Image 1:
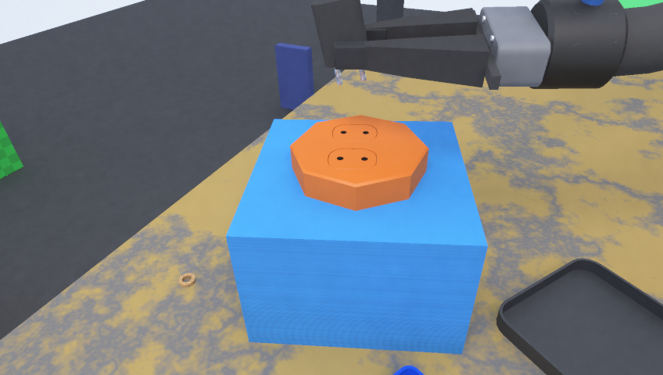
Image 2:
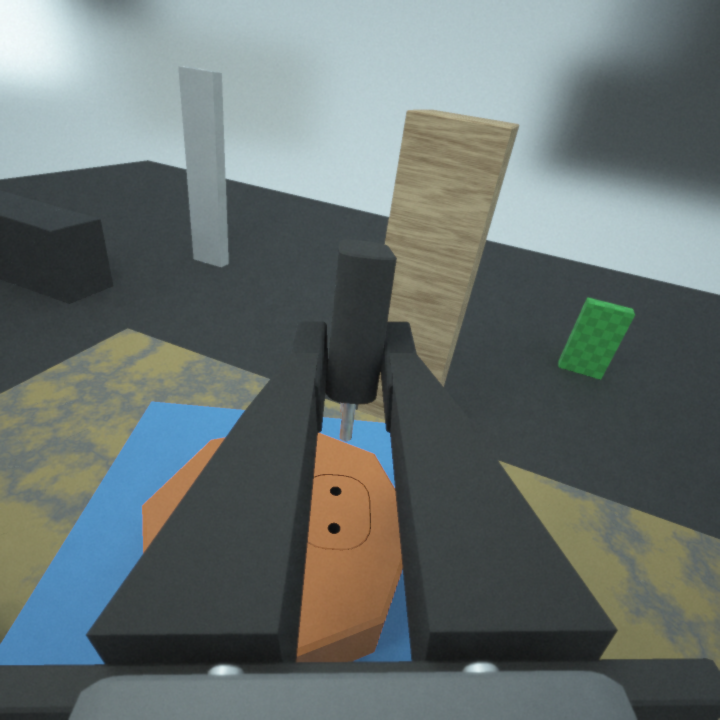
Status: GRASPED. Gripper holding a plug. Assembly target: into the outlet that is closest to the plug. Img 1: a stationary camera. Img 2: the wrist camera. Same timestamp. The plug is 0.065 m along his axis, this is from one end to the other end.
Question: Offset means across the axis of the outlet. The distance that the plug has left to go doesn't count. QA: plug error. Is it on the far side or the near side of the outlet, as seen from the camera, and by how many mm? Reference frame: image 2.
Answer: Far side, 2.2 mm
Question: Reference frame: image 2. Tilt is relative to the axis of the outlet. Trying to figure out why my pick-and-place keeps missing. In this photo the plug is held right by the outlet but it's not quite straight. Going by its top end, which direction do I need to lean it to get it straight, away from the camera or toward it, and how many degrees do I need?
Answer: Toward the camera, 11°
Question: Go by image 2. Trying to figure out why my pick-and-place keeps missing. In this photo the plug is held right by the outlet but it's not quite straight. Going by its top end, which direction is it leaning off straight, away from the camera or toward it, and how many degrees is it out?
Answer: Away from the camera, 11°
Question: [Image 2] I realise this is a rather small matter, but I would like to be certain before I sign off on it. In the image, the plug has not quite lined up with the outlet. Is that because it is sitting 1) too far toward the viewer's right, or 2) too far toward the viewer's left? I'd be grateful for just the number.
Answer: 2
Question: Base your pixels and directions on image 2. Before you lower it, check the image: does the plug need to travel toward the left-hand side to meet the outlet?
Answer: No
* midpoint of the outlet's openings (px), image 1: (354, 132)
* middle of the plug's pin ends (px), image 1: (351, 82)
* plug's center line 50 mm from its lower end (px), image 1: (338, 18)
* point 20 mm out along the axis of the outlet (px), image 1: (354, 111)
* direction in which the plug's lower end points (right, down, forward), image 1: [0.22, 0.80, 0.56]
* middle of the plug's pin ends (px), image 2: (345, 424)
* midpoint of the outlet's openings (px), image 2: (334, 508)
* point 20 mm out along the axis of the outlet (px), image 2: (339, 476)
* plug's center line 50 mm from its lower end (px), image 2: (360, 294)
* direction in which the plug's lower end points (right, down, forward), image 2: [-0.12, 0.92, 0.37]
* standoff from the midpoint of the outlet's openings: 45.5 mm
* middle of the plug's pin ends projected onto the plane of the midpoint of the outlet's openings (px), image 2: (333, 504)
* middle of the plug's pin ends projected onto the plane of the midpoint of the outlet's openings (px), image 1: (352, 132)
